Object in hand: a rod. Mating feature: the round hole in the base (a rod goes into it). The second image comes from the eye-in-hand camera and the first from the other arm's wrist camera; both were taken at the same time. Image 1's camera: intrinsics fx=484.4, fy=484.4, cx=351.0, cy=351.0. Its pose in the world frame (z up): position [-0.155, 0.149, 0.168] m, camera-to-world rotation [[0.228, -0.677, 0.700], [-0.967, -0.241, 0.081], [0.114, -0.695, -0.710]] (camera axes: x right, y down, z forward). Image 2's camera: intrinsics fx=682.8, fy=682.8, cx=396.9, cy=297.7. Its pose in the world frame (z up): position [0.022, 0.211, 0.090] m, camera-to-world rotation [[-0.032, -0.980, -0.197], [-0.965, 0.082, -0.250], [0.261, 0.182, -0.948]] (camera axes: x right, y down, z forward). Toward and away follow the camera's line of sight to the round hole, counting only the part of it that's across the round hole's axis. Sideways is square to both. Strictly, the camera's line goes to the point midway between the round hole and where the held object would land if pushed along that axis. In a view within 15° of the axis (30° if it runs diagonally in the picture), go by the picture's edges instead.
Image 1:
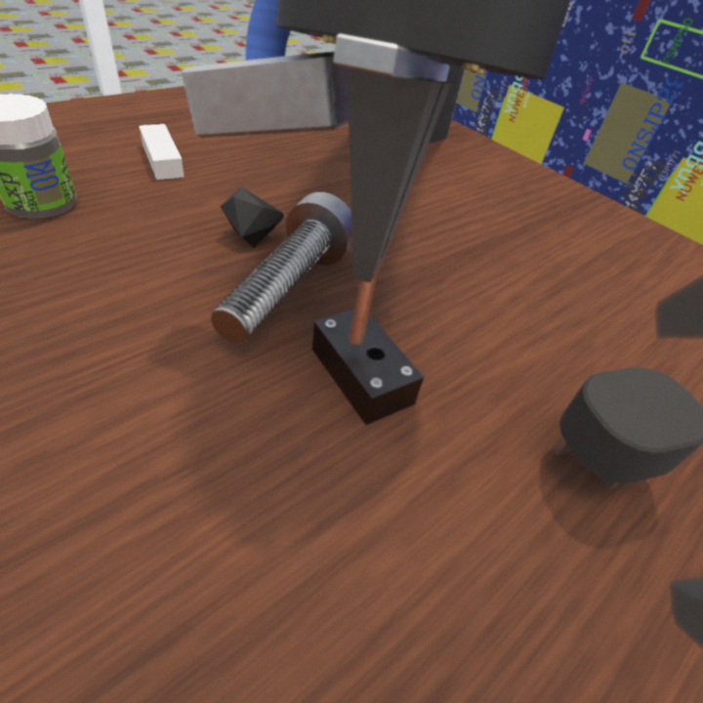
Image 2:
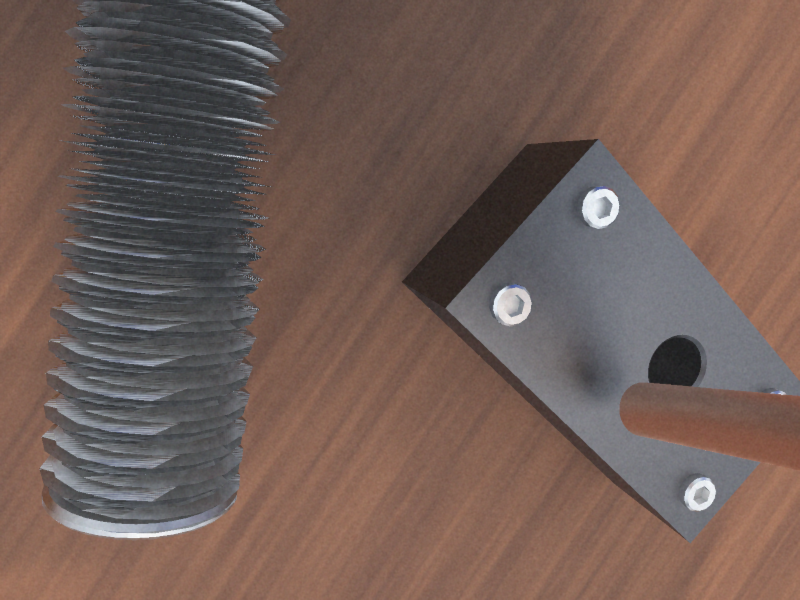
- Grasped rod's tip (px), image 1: (355, 341)
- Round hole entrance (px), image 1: (375, 353)
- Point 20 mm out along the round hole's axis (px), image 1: (383, 319)
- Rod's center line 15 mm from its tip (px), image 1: (361, 310)
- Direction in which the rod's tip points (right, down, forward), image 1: [-0.17, 0.84, 0.51]
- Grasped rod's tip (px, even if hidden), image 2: (641, 408)
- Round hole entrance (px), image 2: (677, 368)
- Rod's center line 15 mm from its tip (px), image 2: (734, 422)
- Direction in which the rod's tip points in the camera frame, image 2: [-0.25, 0.07, 0.97]
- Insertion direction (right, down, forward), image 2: [-0.26, -0.18, 0.95]
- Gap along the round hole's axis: 6.1 mm
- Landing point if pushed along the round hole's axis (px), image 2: (611, 392)
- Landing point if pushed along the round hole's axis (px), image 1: (353, 351)

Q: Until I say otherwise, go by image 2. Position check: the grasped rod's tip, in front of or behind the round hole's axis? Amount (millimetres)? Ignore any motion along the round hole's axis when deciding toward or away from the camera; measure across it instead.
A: 7.2 mm in front

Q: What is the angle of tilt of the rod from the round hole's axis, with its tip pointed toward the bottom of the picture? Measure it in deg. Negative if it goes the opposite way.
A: 13

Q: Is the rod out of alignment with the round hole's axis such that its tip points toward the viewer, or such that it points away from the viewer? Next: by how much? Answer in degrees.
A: 7° away

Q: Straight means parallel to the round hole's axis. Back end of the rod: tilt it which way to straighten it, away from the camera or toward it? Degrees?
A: Away from the camera, 7°
